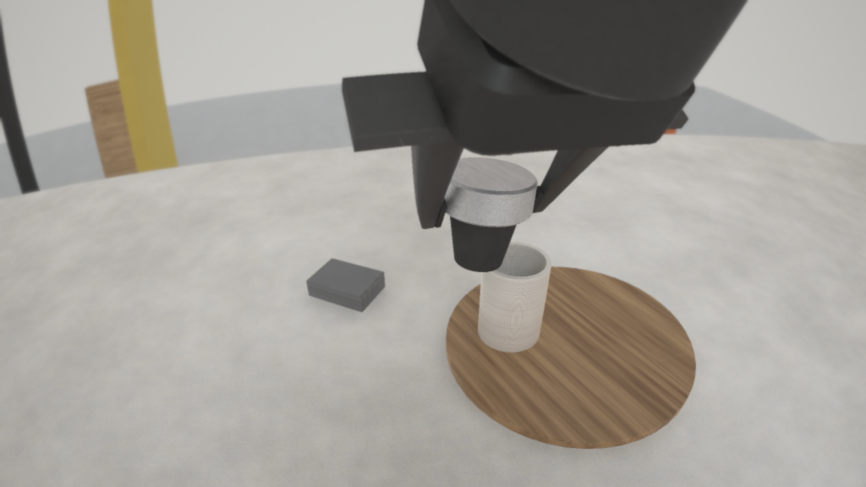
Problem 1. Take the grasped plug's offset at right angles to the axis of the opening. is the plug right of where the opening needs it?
no

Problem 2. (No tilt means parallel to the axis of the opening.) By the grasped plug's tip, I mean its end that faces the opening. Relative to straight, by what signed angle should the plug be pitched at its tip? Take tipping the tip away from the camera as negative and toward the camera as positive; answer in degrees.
-2°

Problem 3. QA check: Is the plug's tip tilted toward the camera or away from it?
The tip is tilted 2° toward the camera.

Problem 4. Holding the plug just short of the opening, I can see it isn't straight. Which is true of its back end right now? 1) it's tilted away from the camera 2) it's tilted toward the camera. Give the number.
1

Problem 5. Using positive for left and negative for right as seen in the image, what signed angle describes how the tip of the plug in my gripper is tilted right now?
4°

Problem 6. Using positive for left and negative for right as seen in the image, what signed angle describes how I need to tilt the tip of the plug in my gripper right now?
-4°

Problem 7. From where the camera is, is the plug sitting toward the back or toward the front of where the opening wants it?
front

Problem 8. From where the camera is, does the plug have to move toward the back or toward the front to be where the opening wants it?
back

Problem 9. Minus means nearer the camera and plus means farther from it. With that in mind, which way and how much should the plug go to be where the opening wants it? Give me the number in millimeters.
+14.5 mm
